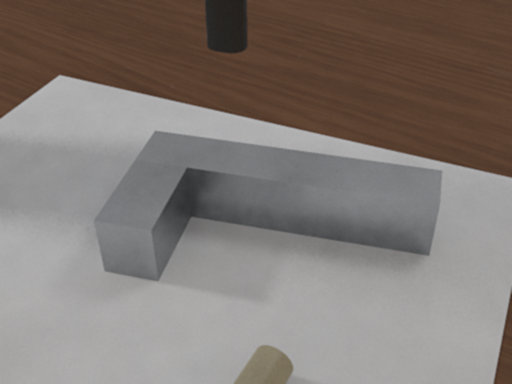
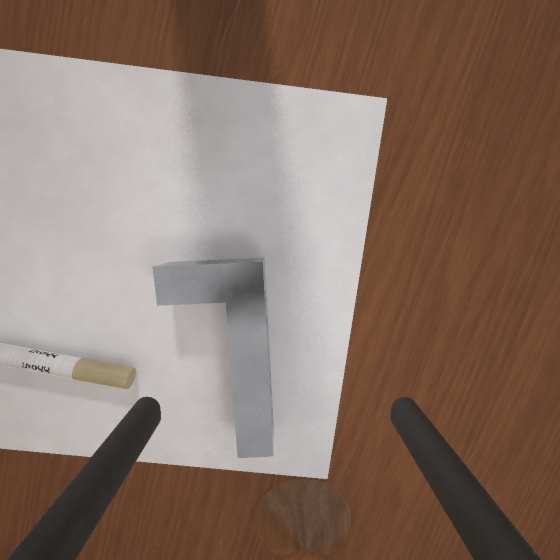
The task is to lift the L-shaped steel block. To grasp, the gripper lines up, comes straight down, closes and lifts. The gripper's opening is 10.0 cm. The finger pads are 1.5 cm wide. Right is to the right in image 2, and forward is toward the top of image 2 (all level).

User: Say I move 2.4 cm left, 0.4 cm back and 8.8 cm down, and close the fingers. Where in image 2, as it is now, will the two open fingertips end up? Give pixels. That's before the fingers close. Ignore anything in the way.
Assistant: (173, 345) and (312, 345)

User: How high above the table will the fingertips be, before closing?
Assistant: 1.9 cm

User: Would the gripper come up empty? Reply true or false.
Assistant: false
